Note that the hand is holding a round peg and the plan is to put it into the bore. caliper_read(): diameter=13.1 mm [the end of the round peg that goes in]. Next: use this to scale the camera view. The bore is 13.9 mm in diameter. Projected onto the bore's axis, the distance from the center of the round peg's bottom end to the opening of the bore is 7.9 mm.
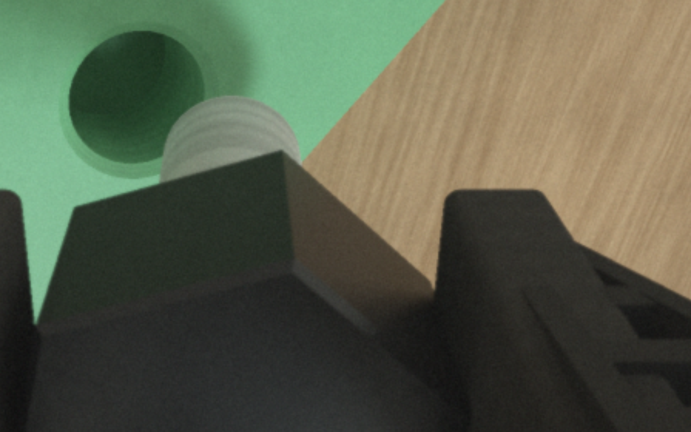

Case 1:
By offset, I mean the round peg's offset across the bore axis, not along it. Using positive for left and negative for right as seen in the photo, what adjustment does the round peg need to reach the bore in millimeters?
+6.7 mm
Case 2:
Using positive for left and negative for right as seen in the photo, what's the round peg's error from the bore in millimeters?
-6.7 mm
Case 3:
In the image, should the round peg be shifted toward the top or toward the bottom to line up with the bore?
Toward the top
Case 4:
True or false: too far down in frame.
True
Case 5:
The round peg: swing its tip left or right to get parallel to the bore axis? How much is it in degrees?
Left, 19°
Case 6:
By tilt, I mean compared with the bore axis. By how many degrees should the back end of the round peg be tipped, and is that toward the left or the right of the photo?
19°, toward the right.
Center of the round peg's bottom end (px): [231, 160]
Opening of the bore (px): [141, 103]
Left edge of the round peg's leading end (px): [163, 160]
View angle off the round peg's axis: 24°
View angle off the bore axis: 25°
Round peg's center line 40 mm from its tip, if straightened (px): [446, 411]
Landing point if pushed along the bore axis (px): [206, 130]
